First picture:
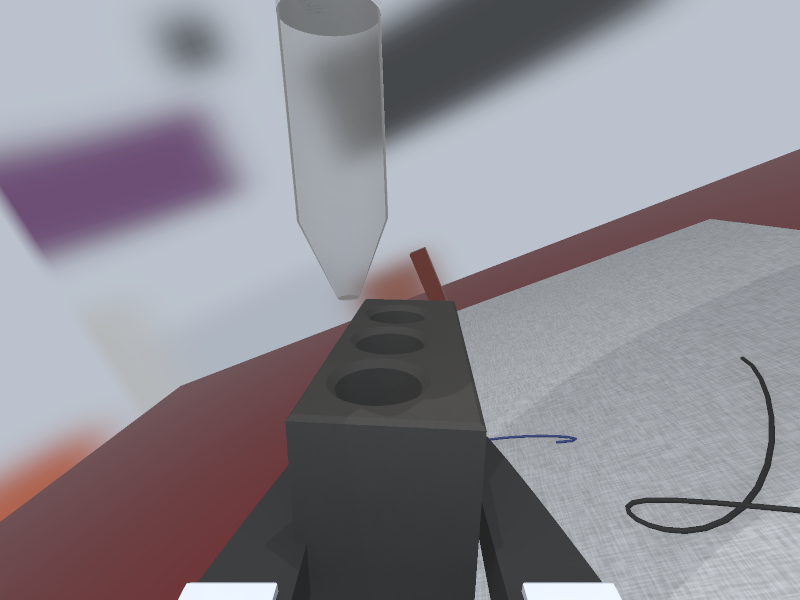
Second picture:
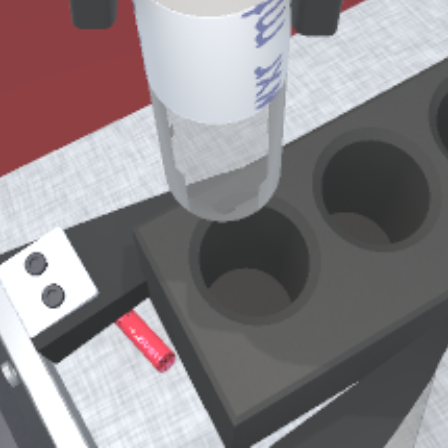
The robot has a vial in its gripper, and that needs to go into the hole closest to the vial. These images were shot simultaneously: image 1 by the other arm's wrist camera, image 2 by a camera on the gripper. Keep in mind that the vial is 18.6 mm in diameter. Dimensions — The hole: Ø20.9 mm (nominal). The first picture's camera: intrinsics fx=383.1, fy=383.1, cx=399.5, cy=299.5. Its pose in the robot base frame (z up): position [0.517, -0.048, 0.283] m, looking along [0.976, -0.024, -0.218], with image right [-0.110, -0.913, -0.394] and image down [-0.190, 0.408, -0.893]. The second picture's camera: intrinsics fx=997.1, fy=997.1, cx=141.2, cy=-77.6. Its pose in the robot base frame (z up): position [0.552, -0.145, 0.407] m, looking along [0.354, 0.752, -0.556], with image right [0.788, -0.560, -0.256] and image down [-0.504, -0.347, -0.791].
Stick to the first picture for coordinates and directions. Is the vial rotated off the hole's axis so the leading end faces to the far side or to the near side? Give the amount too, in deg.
0°
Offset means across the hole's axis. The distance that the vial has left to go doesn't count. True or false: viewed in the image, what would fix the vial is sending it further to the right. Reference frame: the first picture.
True
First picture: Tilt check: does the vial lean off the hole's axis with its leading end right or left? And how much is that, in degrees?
right, 2°
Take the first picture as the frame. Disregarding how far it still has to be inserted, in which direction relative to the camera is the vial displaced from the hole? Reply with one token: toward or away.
toward
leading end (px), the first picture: (348, 297)
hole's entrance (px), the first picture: (378, 379)
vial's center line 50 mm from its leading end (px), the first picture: (330, 35)
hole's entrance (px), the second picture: (254, 256)
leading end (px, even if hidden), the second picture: (224, 200)
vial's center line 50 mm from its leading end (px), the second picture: (216, 68)
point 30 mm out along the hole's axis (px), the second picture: (260, 204)
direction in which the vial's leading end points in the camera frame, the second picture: [0.09, 0.58, 0.81]
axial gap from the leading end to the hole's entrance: 21 mm
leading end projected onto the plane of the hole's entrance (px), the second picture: (223, 236)
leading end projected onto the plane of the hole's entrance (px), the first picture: (350, 384)
